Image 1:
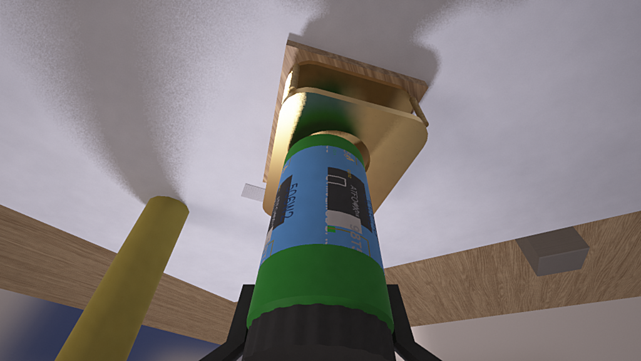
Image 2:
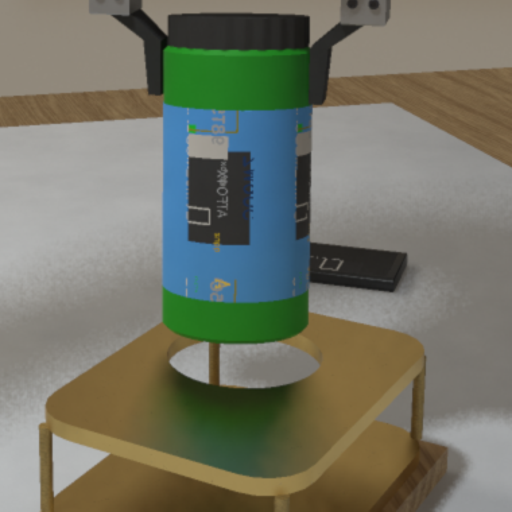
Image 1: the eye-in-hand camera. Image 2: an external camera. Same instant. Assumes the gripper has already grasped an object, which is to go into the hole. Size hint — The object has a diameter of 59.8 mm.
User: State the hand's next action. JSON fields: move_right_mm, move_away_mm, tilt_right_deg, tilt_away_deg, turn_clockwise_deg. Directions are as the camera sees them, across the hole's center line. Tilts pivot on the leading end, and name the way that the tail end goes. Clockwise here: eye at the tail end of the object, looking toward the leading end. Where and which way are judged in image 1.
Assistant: {"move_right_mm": 5.0, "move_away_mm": 5.2, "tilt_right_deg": 1, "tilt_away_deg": 7, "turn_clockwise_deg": 0}

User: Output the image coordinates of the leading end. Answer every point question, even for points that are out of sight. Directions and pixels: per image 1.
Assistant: (324, 167)

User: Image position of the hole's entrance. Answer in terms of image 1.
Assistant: (330, 163)

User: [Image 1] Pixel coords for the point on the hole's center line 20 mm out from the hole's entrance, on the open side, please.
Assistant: (331, 181)

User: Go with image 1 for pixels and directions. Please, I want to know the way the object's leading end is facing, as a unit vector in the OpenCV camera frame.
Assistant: [0.03, -0.63, 0.77]

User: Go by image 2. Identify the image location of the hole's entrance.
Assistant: (244, 354)

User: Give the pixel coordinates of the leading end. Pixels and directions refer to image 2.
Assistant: (234, 325)

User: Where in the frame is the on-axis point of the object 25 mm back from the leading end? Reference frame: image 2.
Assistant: (235, 265)

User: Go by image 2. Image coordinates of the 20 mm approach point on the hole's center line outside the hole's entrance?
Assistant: (245, 308)

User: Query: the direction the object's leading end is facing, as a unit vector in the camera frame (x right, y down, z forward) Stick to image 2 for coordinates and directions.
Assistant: [0.00, 0.99, 0.11]

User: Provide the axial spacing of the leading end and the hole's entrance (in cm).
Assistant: 1.01

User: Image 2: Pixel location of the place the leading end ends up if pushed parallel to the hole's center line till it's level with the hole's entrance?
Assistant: (234, 347)

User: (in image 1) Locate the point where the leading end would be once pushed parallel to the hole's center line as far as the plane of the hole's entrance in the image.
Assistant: (323, 158)
